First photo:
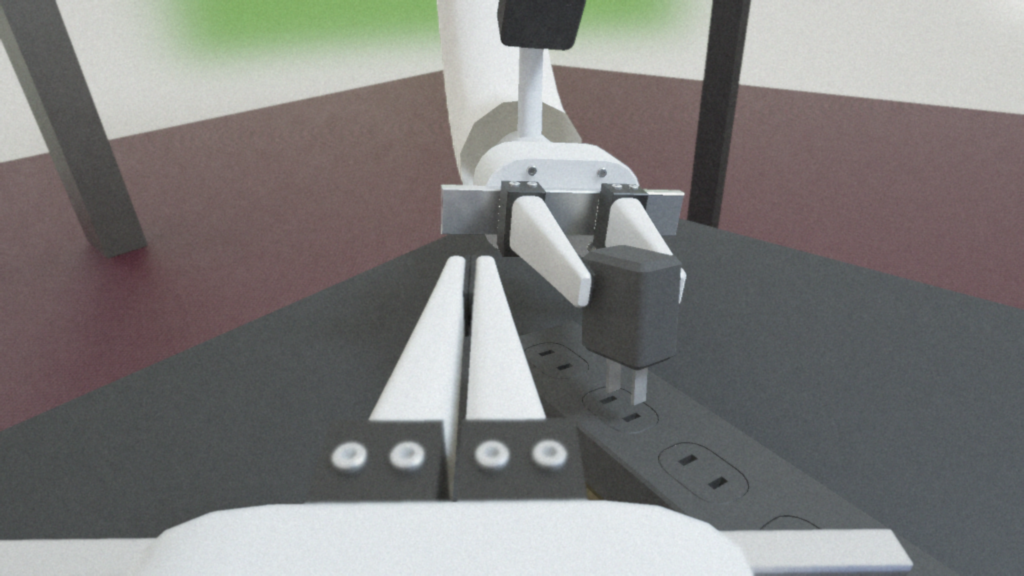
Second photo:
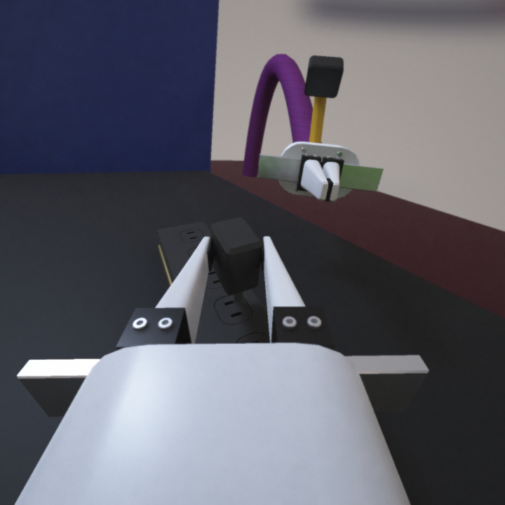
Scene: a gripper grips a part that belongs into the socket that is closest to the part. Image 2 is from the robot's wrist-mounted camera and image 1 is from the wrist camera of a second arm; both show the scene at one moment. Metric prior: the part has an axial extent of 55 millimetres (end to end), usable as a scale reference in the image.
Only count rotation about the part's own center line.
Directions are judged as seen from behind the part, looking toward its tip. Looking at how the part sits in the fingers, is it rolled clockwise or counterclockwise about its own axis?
counterclockwise
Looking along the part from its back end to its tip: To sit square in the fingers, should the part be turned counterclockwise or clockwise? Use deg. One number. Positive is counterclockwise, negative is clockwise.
-25
